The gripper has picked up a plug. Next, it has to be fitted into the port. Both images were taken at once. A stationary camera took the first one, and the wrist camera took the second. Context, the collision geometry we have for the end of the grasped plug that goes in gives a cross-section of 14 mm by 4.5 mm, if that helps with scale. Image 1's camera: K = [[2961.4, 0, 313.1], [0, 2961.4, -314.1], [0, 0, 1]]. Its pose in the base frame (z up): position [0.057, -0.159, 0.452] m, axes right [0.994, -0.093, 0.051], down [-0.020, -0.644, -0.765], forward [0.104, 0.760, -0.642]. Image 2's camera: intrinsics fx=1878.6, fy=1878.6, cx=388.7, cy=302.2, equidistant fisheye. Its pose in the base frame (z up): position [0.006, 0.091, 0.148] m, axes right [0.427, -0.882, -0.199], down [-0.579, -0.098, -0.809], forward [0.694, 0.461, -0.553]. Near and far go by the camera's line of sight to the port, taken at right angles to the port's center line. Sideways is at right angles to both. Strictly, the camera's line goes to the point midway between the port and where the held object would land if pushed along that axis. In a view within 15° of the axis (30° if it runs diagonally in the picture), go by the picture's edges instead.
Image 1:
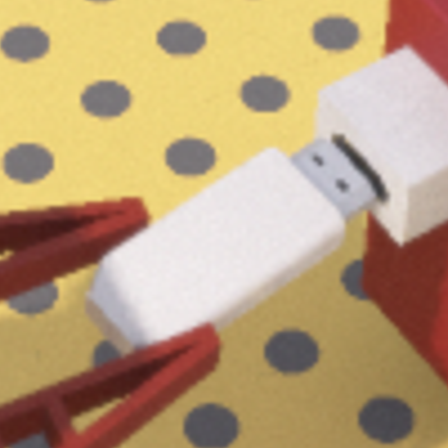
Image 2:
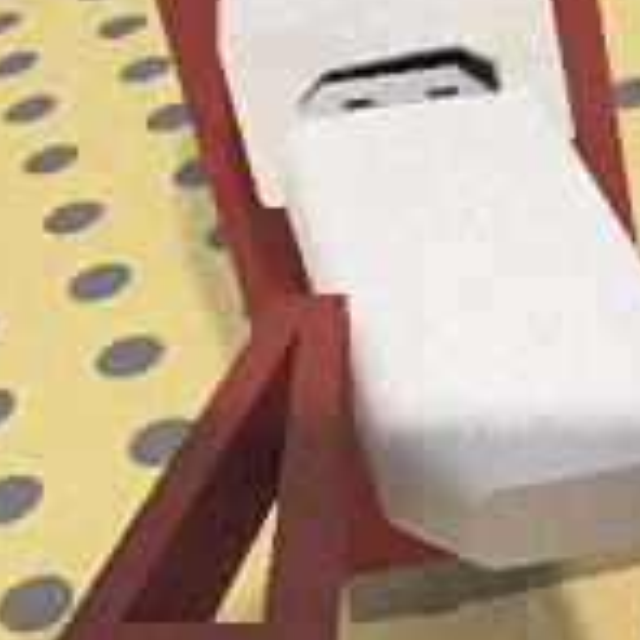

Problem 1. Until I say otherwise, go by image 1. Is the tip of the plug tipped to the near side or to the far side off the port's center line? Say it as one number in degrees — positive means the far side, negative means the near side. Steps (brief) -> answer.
If it were straight, the plug would be seen about 65° from end-on
It's seen about 61° from end-on
Its tail end leans 65 - 61 = 4° to the near side, so its tip points to the far side
Answer: 4
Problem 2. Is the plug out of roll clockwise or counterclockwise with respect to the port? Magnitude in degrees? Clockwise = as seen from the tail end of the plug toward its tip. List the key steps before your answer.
Across its tip, its midline runs from (318, 138) to (376, 196)
Matched to the port, that would run from (317, 142) to (376, 192)
So it's rolled about 9° clockwise
Answer: 9° clockwise
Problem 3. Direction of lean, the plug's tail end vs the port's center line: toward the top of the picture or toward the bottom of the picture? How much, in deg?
6° down
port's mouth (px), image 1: (360, 166)
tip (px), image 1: (347, 167)
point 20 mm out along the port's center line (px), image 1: (259, 219)
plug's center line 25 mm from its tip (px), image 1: (232, 245)
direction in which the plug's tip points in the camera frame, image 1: [0.73, -0.41, 0.55]
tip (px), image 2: (390, 100)
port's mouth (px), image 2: (399, 91)
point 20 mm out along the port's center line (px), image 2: (424, 229)
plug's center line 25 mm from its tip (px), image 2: (470, 271)
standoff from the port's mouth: 2.1 mm
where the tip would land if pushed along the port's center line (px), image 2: (388, 87)
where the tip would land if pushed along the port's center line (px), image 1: (357, 161)
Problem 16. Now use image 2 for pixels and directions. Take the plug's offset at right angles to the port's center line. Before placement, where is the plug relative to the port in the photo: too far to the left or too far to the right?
It's too far to the left.
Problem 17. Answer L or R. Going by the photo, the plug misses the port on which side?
L
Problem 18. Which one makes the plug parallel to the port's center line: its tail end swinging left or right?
left
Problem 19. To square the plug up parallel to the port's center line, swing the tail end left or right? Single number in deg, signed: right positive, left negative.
-7
